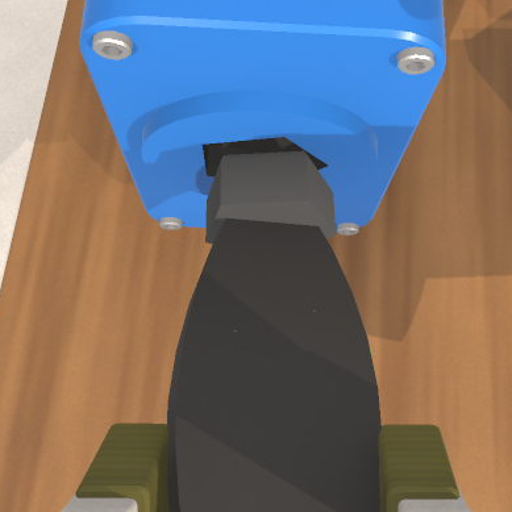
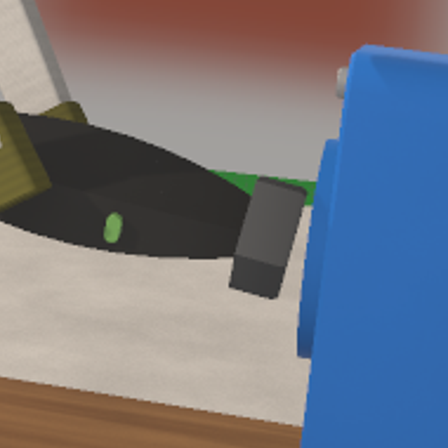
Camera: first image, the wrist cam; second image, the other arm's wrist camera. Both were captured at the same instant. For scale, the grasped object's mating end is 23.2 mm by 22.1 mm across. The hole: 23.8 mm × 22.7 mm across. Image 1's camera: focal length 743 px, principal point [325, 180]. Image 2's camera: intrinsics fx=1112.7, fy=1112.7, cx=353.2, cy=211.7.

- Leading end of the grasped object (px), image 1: [268, 180]
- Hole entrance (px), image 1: [260, 163]
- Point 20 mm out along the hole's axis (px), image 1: [256, 269]
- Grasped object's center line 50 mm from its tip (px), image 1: [274, 476]
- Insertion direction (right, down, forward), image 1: [0.00, -0.93, 0.36]
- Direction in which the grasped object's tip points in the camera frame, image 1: [-0.06, -0.87, 0.50]
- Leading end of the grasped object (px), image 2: [294, 240]
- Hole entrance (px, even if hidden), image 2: [313, 247]
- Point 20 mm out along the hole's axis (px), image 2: [211, 233]
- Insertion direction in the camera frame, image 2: [0.99, 0.13, -0.03]
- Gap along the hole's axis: 3.8 mm
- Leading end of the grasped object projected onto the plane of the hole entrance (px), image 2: [313, 243]
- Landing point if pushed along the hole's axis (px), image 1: [268, 161]
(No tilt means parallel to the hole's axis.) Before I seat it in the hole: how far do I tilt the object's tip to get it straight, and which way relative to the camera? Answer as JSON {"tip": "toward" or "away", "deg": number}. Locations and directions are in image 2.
{"tip": "toward", "deg": 5}
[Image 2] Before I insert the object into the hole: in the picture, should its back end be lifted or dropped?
Dropped
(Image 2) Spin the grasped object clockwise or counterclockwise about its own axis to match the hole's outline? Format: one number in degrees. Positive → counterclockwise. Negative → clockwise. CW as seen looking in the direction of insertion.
12
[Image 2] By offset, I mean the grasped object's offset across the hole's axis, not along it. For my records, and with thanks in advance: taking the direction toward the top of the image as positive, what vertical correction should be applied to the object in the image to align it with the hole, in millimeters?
-0.8 mm
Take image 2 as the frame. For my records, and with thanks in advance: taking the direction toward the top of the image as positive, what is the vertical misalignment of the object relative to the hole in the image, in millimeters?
+0.8 mm
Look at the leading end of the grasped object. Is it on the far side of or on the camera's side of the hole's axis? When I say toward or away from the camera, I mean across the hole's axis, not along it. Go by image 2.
Camera's side
